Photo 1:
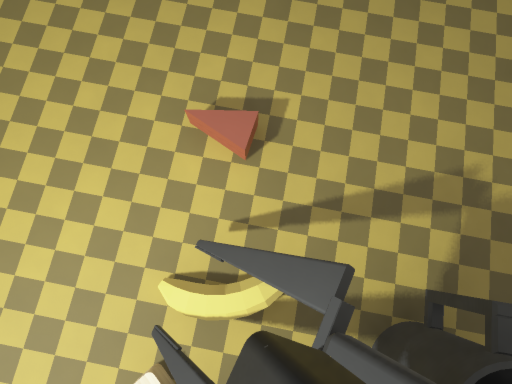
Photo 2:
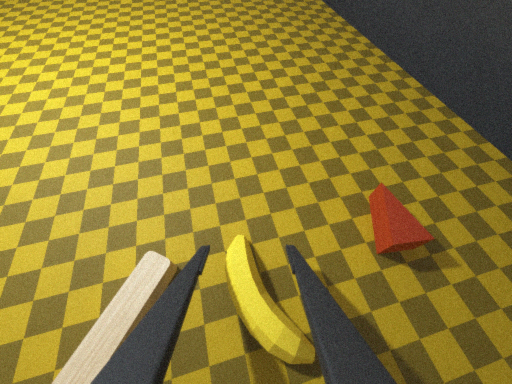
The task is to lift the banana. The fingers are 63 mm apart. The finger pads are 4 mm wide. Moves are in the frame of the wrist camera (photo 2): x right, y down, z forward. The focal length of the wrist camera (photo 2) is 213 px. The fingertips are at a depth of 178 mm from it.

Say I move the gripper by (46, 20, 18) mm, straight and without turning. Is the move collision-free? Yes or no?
No

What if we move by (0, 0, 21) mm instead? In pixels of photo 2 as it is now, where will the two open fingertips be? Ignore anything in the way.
(215, 240) and (282, 240)

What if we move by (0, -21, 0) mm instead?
(210, 222) and (285, 221)
